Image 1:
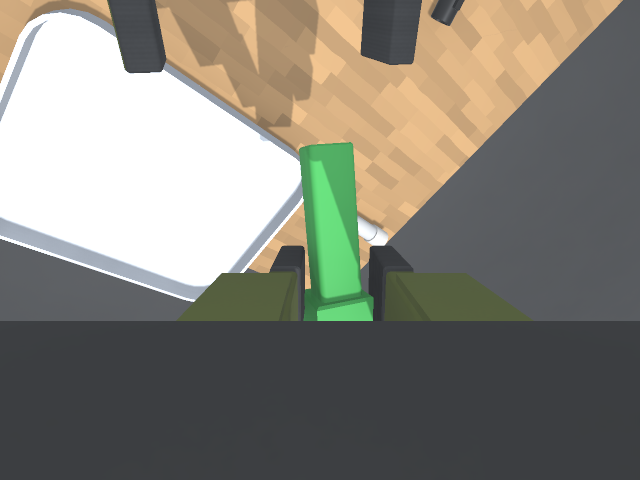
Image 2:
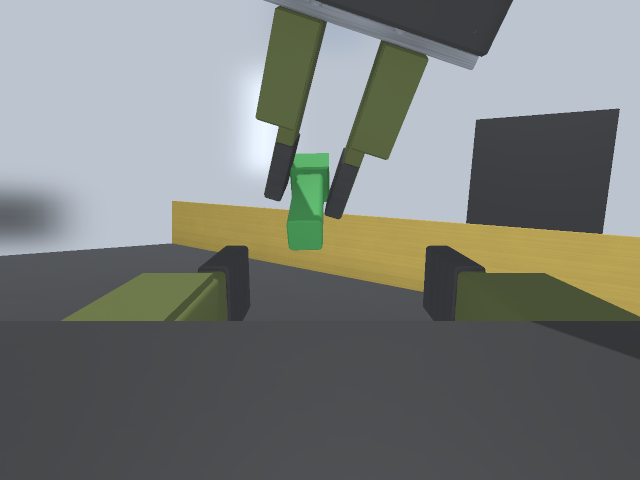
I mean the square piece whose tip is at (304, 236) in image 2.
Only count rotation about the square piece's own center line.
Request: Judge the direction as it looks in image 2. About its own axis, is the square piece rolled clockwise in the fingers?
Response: no
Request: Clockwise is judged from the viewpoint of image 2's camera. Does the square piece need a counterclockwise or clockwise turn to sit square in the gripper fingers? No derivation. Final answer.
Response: clockwise
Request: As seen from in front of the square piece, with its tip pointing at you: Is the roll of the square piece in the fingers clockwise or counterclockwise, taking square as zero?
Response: counterclockwise
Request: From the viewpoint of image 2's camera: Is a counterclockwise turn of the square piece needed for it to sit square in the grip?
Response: no
